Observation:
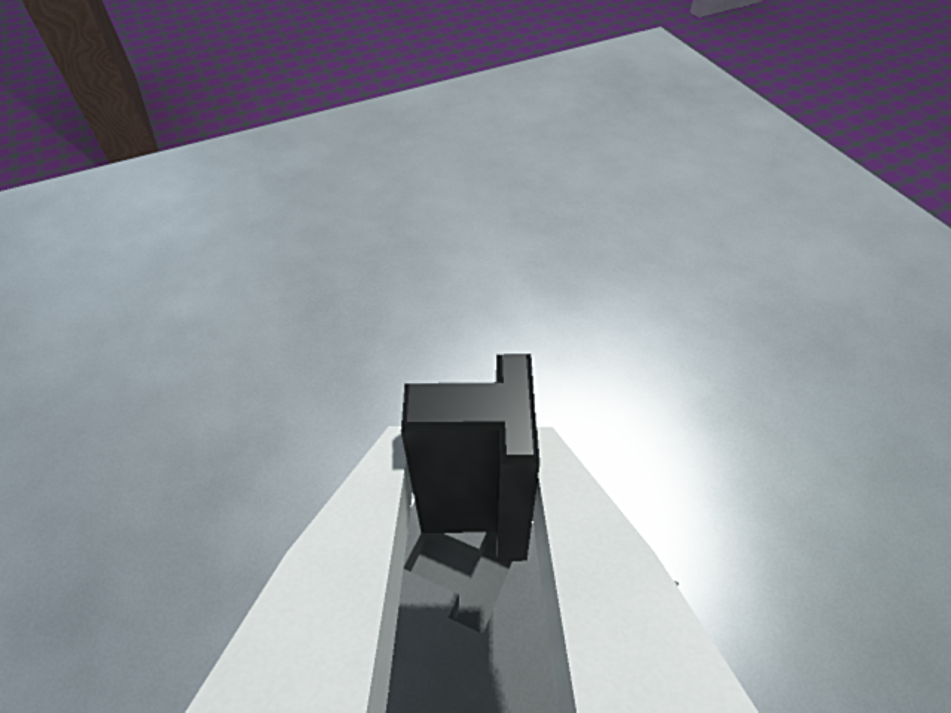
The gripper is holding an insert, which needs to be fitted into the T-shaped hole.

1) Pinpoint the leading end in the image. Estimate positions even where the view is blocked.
(473, 513)
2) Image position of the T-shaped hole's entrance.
(457, 565)
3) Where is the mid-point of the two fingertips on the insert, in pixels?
(471, 451)
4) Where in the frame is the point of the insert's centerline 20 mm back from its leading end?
(471, 471)
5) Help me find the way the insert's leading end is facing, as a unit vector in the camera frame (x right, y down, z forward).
[0.01, 0.63, 0.78]
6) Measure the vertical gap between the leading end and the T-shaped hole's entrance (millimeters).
34.0
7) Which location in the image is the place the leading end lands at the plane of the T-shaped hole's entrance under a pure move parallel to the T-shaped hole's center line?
(472, 564)
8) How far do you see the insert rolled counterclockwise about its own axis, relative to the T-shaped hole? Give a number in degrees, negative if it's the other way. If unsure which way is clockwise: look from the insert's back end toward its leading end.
24
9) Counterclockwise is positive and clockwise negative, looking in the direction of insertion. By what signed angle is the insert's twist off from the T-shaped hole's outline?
+24°
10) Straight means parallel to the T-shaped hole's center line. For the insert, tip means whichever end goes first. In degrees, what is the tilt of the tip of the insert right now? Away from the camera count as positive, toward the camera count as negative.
-2°
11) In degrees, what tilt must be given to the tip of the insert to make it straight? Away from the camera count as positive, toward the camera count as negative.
+2°
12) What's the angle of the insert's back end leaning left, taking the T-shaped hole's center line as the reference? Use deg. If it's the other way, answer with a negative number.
1
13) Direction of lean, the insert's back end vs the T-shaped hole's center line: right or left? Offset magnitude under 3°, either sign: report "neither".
neither
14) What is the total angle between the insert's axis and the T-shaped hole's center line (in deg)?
2
